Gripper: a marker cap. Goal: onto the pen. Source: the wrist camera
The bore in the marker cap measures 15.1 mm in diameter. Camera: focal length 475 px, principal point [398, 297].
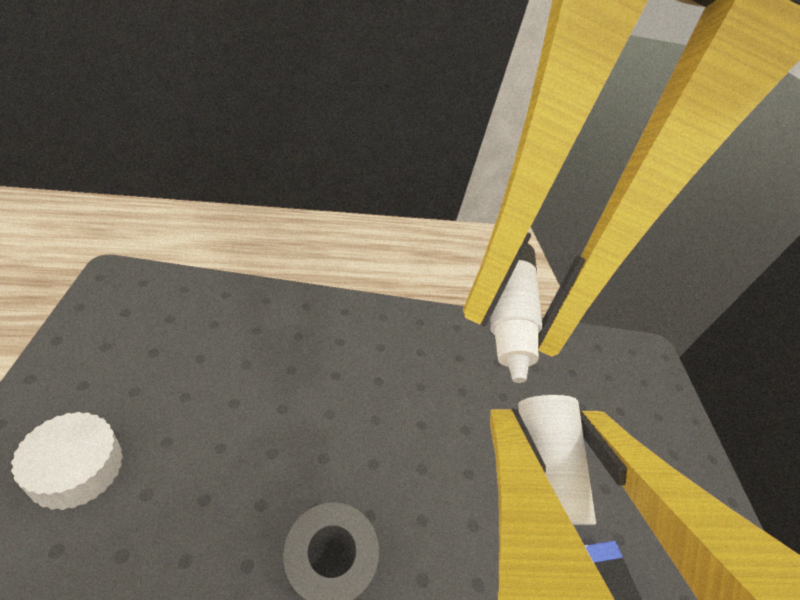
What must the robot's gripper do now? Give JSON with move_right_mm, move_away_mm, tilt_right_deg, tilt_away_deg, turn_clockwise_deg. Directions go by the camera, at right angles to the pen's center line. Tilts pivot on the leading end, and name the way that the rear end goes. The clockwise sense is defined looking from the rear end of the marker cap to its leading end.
{"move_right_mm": -8.1, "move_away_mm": -3.2, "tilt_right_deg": -1, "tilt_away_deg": -6, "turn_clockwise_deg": 0}
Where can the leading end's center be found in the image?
[547, 402]
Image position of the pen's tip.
[519, 380]
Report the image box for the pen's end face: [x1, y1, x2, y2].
[512, 377, 526, 382]
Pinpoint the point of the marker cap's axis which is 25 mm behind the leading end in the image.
[557, 487]
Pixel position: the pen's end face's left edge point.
[512, 380]
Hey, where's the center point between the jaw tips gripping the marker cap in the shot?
[545, 416]
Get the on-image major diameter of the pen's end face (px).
14 px
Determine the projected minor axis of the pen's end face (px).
5 px
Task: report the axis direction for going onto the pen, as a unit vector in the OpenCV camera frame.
[0.07, -0.84, 0.54]
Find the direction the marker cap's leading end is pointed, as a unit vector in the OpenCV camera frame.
[0.02, -0.89, 0.45]
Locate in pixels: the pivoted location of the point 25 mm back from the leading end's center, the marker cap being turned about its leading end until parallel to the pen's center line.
[555, 486]
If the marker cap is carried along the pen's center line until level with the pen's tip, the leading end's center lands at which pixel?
[545, 383]
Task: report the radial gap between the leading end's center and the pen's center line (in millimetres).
8.7 mm
